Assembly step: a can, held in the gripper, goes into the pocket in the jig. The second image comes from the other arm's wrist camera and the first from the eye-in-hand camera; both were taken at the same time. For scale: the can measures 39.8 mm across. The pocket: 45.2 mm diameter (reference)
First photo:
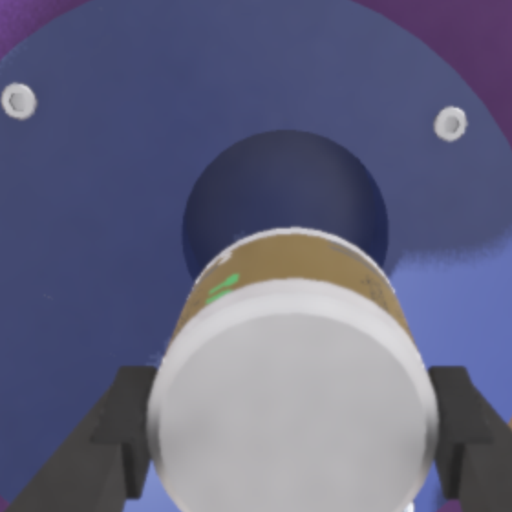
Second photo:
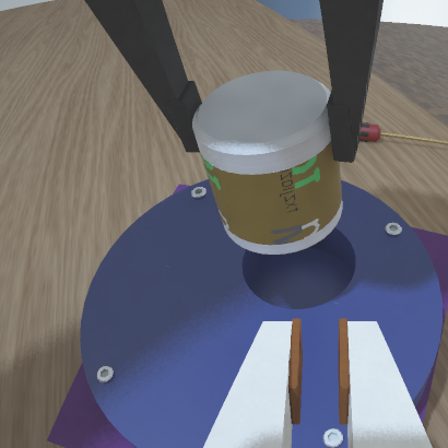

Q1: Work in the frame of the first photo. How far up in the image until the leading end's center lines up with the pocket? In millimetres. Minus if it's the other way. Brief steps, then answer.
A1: Leading end at [292, 335], pocket at [286, 238]
Gap along the axis ≈ 38.0 mm
Pushed straight in, it lands at [281, 278]
Its miss has a component of 39.5 px down in the image
Scale that way ≈ 4.49 px/mm
Offset = 39.5 / 4.49 = 8.8 mm
So: 8.8
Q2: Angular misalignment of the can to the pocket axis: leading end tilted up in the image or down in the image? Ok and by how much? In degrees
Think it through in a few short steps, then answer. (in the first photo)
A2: Leading end at [292, 335]
30 mm back along its center line: [292, 399]
If it were straight, that would be at [305, 402]
The difference has a component of 2.8 px up in the image
At about 6.11 px/mm, that's 2.8 / 6.11 = 0.5 mm
Its rear end leans asin(0.5 / 30) = 1° that way, so its leading end points down in the image
So: 1 deg down
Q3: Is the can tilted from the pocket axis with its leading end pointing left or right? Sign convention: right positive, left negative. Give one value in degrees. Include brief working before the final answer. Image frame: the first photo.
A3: Leading end at [292, 335]
30 mm back along its center line: [292, 399]
If it were straight, that would be at [305, 402]
The difference has a component of 13.0 px left
At about 6.67 px/mm, that's 13.0 / 6.67 = 1.9 mm
Its rear end leans asin(1.9 / 30) = 4° that way, so its leading end points right
So: 4
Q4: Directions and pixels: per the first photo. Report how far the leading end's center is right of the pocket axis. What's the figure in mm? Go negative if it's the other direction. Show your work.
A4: Leading end at [292, 335], pocket at [286, 238]
Gap along the axis ≈ 38.0 mm
Pushed straight in, it lands at [281, 278]
Its miss has a component of 4.9 px left
Scale that way ≈ 4.54 px/mm
Offset = 4.9 / 4.54 = 1.1 mm
So: -1.1
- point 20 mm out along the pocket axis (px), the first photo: [292, 262]
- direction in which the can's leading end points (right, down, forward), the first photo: [0.00, -0.41, 0.91]
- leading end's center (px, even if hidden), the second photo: [282, 212]
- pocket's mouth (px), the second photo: [298, 261]
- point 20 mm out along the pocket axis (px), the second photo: [295, 228]
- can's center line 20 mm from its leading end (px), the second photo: [273, 168]
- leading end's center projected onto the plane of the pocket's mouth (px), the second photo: [290, 278]
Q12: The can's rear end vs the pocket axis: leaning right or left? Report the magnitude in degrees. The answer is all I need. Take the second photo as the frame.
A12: 3 deg left
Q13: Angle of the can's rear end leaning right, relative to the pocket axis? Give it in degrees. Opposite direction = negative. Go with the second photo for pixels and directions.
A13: -3
